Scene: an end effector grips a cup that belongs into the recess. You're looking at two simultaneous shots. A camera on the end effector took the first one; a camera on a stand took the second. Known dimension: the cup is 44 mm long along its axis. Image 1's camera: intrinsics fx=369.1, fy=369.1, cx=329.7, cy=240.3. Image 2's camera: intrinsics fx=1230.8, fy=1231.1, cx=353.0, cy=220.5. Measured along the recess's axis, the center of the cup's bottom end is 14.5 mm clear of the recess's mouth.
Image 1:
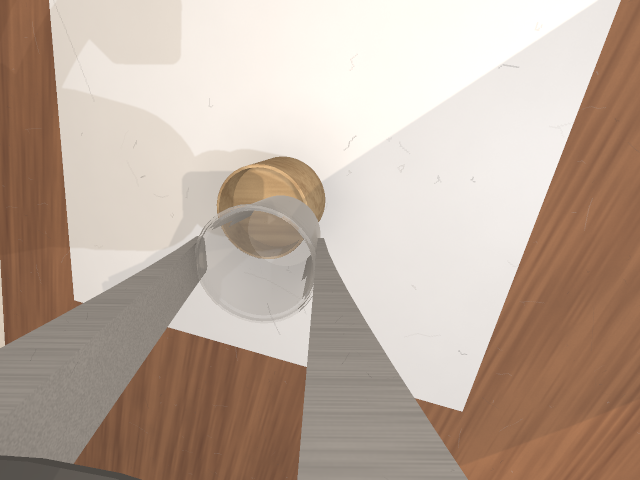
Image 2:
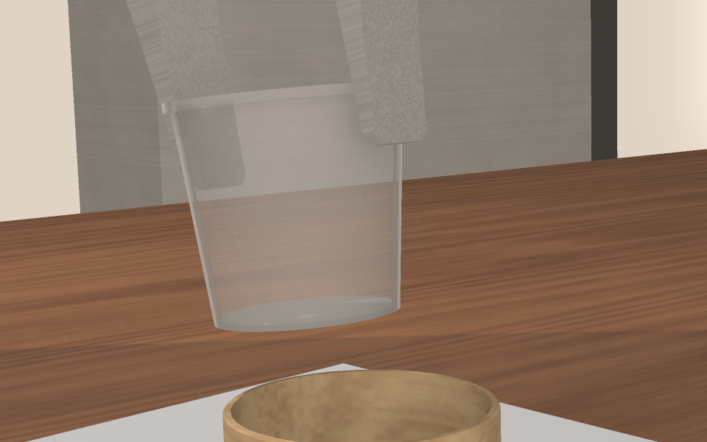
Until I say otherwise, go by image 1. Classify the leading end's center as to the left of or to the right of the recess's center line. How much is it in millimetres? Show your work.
Leading end at [283, 232], recess at [261, 213]
Gap along the axis ≈ 14.5 mm
Pushed straight in, it lands at [292, 224]
Its miss has a component of 30.2 px right
Scale that way ≈ 1.79 px/mm
Offset = 30.2 / 1.79 = 16.9 mm
So: Right, 16.9 mm
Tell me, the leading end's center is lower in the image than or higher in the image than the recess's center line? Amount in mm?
Lower, 4.9 mm
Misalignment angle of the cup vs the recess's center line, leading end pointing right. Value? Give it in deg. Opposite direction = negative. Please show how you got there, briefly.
Leading end at [283, 232]
30 mm back along its center line: [266, 254]
If it were straight, that would be at [260, 253]
The difference has a component of 5.9 px right
At about 2.27 px/mm, that's 5.9 / 2.27 = 2.6 mm
Its tail end leans asin(2.6 / 30) = 5° that way, so its leading end points left
So: -5
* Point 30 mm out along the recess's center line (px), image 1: [236, 229]
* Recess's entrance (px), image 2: [361, 403]
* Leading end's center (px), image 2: [307, 314]
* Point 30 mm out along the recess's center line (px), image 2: [356, 246]
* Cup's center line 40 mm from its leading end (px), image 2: [288, 113]
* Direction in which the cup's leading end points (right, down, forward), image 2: [0.09, 0.99, 0.07]
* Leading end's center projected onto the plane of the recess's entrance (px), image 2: [310, 385]
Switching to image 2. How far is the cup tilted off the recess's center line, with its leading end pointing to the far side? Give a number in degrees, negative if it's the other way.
-4
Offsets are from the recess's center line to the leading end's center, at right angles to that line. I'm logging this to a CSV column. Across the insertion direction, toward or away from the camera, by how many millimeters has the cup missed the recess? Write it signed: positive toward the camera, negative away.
-14.6
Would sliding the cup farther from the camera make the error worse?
Yes
